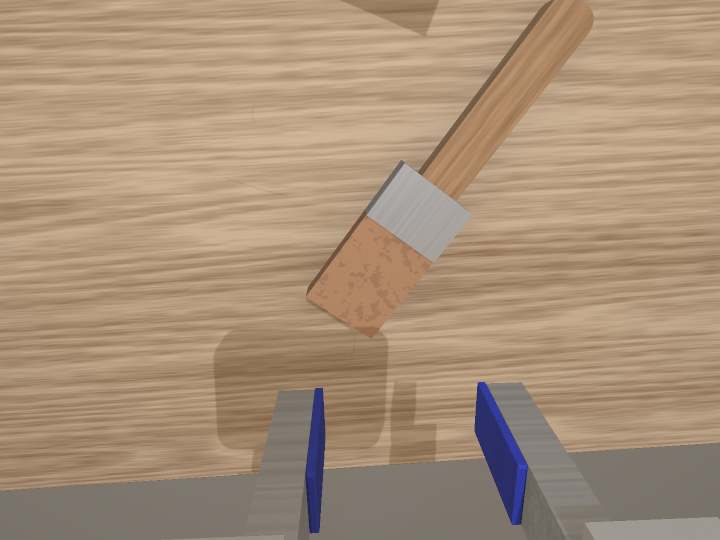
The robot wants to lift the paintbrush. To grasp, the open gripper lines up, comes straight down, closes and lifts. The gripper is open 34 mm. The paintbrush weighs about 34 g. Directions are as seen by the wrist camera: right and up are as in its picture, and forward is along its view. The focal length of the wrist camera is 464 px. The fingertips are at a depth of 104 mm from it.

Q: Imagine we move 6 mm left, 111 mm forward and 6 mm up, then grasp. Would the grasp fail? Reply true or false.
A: true

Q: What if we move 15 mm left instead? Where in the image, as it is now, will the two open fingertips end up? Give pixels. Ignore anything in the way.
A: (255, 411) and (407, 406)

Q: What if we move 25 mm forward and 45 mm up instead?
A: (331, 222) and (452, 218)

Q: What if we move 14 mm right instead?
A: (387, 411) and (537, 406)

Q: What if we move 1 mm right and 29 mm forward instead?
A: (336, 381) and (453, 377)
